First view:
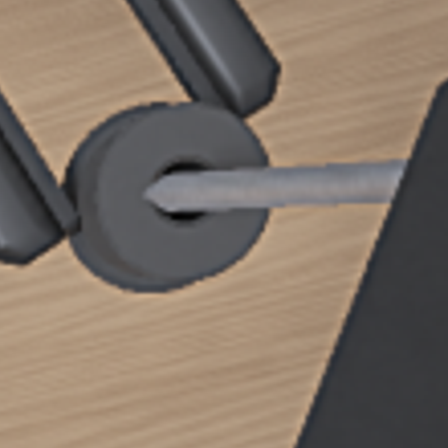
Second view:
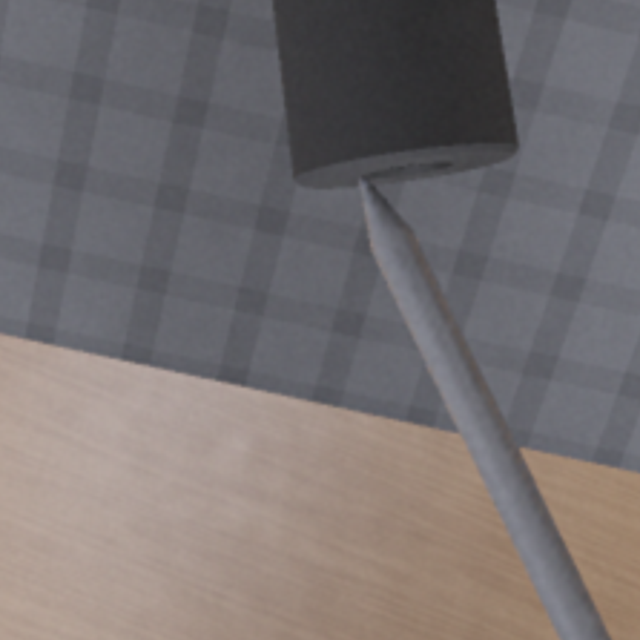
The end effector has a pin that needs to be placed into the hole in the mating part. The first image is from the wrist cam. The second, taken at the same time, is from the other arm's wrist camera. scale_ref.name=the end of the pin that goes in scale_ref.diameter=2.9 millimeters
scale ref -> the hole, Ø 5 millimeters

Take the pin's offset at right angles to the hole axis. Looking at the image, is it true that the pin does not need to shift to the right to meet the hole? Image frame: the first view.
No
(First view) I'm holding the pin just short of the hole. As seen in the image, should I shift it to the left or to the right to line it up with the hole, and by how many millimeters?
To the right, 3.4 mm
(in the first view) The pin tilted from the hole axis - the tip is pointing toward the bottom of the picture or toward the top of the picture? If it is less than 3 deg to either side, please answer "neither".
neither
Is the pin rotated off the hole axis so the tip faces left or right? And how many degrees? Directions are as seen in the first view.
Left, 22 deg
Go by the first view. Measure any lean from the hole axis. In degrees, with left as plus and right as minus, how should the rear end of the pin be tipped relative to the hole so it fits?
+22°
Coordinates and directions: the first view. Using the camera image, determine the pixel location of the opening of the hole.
[186, 191]
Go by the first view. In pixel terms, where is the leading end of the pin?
[145, 193]
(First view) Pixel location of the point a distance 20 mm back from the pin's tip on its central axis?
[268, 187]
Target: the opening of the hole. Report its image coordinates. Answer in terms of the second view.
[407, 170]
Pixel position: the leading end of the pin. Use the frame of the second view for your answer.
[362, 177]
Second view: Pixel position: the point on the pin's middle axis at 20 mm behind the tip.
[503, 469]
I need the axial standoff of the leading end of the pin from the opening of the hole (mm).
0.2 mm
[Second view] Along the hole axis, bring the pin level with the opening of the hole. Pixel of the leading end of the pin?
[361, 174]
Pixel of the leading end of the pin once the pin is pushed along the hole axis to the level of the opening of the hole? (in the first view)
[145, 193]
